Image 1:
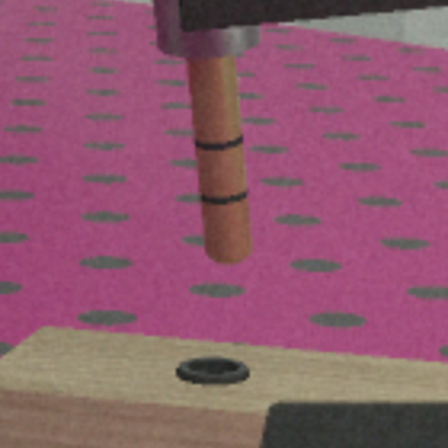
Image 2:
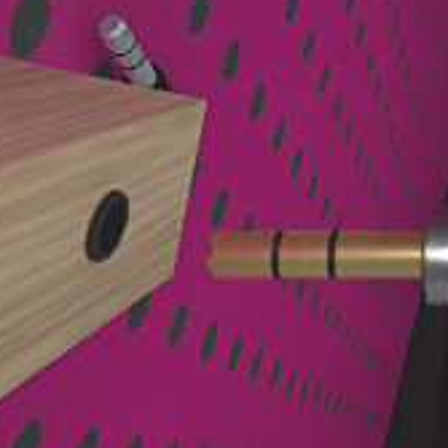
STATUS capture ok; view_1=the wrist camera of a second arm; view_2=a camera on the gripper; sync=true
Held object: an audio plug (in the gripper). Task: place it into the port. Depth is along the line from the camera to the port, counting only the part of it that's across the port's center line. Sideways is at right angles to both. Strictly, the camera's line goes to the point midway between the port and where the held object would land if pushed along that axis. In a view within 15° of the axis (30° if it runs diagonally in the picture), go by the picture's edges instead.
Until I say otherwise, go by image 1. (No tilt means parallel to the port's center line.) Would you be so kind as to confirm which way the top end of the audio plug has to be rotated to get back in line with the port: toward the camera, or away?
Away
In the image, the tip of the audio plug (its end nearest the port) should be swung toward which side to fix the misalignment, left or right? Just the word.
left
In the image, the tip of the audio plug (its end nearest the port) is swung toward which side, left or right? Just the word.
right
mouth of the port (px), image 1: (213, 366)
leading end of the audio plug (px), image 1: (229, 257)
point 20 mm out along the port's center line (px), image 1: (216, 222)
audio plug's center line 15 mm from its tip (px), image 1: (219, 152)
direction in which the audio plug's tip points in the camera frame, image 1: [0.05, 0.90, 0.43]
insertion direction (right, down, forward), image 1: [-0.05, 0.96, 0.27]
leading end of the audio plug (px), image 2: (211, 254)
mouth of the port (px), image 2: (112, 227)
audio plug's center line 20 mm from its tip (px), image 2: (357, 254)
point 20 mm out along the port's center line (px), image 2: (249, 256)
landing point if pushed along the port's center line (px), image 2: (105, 230)
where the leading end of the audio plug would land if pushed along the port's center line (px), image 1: (227, 368)
